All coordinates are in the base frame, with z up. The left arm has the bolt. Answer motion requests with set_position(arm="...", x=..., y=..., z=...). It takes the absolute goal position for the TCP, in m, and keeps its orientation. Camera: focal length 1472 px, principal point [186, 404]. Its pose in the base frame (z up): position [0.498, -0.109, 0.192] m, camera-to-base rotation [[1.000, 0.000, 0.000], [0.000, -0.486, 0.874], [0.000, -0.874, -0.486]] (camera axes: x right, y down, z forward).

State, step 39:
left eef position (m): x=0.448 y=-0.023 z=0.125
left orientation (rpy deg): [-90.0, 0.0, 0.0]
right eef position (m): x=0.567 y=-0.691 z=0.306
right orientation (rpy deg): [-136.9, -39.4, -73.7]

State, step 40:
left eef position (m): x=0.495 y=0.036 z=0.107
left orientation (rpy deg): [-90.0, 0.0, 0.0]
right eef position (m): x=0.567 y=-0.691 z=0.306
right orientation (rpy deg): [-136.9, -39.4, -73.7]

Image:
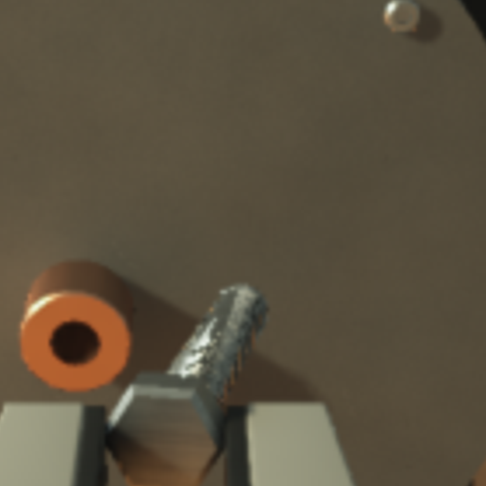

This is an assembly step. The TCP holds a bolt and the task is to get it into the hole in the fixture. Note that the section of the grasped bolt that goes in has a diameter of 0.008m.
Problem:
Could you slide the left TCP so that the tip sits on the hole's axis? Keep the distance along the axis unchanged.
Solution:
set_position(arm="left", x=0.469, y=0.036, z=0.089)

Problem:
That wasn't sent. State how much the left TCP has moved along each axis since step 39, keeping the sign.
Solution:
x=0.047 y=0.059 z=-0.018
